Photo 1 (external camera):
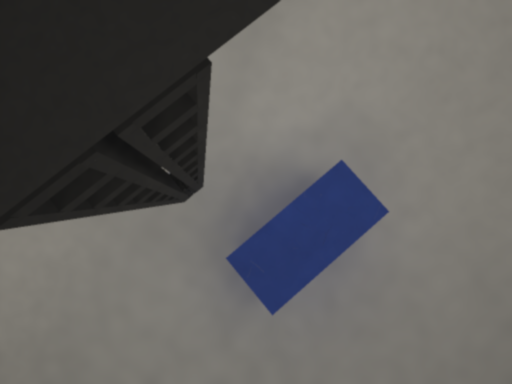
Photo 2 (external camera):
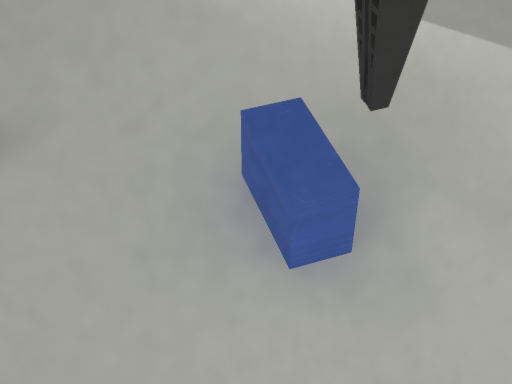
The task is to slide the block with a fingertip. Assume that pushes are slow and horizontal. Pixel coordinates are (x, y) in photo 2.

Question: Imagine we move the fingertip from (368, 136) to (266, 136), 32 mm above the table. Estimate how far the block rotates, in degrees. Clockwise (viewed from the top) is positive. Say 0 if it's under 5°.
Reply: -37
